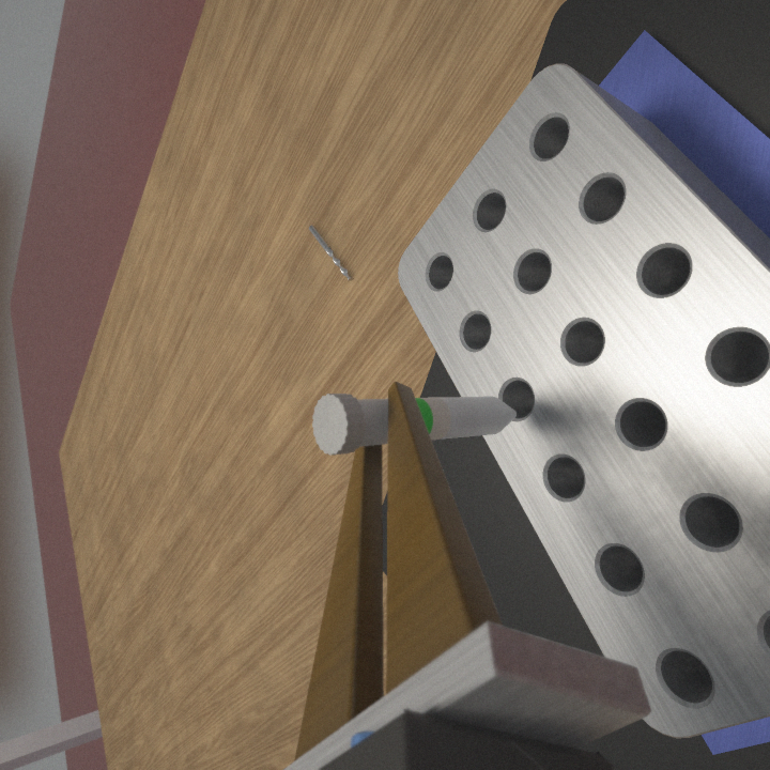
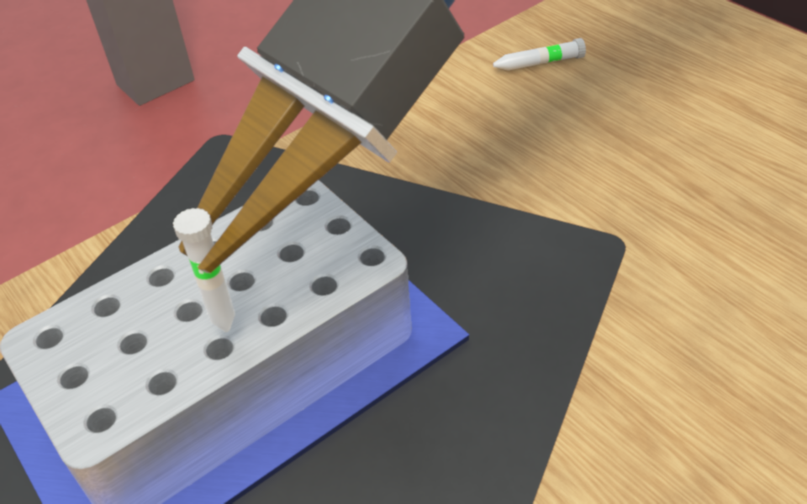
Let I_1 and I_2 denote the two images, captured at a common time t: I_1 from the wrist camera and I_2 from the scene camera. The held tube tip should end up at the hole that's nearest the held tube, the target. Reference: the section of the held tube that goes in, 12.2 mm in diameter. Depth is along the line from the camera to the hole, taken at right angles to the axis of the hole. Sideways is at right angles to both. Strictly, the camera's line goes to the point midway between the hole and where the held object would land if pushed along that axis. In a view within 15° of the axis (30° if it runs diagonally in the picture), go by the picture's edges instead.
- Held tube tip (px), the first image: (512, 414)
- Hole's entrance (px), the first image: (515, 399)
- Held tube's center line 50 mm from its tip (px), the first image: (400, 420)
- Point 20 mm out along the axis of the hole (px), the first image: (478, 400)
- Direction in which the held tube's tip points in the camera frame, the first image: [0.76, 0.00, 0.65]
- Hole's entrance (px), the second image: (219, 347)
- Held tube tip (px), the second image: (226, 329)
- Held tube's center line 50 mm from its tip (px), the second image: (204, 259)
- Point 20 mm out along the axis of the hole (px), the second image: (210, 321)
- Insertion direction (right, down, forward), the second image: [0.05, 0.69, 0.72]
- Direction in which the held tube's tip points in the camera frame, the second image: [0.04, 0.68, 0.73]
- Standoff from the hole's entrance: 8 mm
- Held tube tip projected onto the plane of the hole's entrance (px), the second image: (229, 339)
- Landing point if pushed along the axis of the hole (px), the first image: (526, 413)

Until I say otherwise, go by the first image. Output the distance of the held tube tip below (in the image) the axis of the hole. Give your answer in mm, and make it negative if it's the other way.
5

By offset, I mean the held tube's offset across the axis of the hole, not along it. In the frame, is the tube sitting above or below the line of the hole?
Below

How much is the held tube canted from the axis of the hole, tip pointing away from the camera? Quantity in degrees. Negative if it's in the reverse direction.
-1

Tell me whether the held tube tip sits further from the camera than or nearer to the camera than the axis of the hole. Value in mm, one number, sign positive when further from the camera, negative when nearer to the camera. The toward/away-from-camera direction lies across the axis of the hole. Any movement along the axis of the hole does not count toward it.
-4

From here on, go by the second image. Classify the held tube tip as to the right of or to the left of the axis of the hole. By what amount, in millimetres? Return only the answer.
Right, 6 mm

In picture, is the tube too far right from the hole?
Yes
